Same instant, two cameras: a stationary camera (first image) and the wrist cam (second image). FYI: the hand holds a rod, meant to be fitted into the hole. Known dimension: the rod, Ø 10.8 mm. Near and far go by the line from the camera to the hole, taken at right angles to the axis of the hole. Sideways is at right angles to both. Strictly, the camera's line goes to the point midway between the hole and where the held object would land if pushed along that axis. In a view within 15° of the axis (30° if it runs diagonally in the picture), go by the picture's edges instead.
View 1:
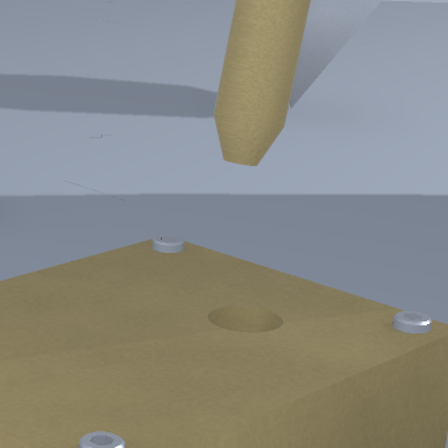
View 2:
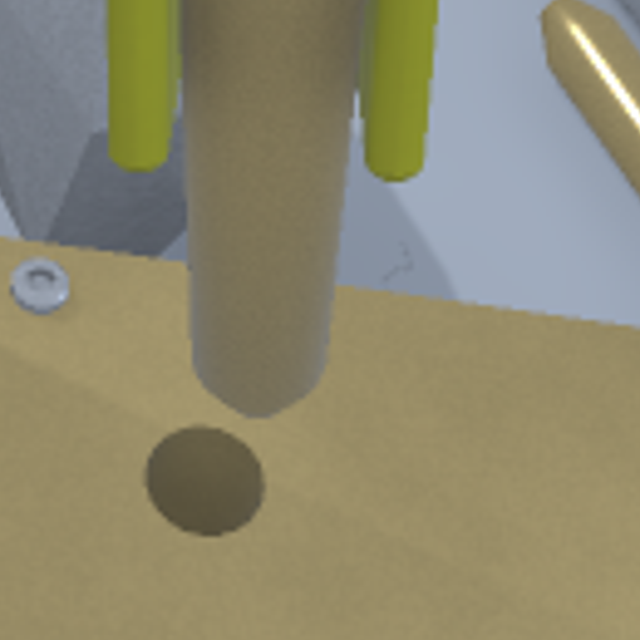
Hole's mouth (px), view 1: (245, 319)
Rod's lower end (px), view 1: (240, 162)
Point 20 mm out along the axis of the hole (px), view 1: (255, 194)
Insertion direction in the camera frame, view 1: [-0.02, 0.94, 0.35]
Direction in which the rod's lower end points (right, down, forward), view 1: [-0.16, 0.96, 0.23]
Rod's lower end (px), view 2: (257, 391)
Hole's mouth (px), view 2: (205, 480)
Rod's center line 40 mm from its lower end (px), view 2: (269, 71)
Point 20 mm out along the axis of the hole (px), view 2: (247, 381)
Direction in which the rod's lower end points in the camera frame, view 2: [-0.01, 0.40, 0.91]
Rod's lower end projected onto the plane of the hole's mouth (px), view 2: (204, 511)
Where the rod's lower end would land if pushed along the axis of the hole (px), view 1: (228, 313)
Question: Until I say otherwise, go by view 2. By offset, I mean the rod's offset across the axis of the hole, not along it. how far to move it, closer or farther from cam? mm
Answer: farther, 3.1 mm
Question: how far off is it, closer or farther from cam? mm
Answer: closer, 3.1 mm
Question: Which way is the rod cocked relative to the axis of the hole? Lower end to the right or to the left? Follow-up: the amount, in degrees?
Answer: Right, 10 degrees
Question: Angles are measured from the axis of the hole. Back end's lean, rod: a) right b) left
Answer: b
